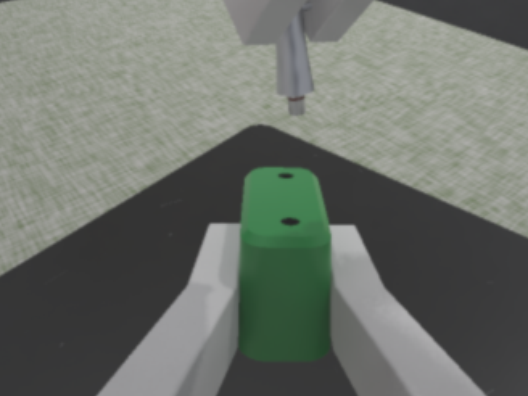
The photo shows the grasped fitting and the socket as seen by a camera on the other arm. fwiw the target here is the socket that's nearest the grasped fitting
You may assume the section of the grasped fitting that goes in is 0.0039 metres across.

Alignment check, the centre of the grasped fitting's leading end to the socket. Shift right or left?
Left
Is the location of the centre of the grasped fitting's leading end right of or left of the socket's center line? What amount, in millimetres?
Right, 1 mm
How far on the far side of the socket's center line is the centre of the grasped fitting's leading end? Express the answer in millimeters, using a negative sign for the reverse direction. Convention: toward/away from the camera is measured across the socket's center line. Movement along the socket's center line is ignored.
-1
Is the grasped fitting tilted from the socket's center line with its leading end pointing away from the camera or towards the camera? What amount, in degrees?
Away, 3 degrees
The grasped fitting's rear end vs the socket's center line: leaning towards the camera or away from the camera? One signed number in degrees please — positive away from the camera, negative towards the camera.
-3
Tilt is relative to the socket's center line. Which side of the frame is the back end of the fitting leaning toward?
Left
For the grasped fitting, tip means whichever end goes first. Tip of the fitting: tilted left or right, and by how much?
Right by 6°
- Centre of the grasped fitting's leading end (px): (297, 113)
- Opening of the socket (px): (290, 221)
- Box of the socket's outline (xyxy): [280, 217, 300, 225]
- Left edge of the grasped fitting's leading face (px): (288, 113)
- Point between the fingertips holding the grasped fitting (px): (281, 18)
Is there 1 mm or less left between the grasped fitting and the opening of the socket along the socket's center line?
No
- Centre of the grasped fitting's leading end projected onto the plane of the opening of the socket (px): (296, 223)
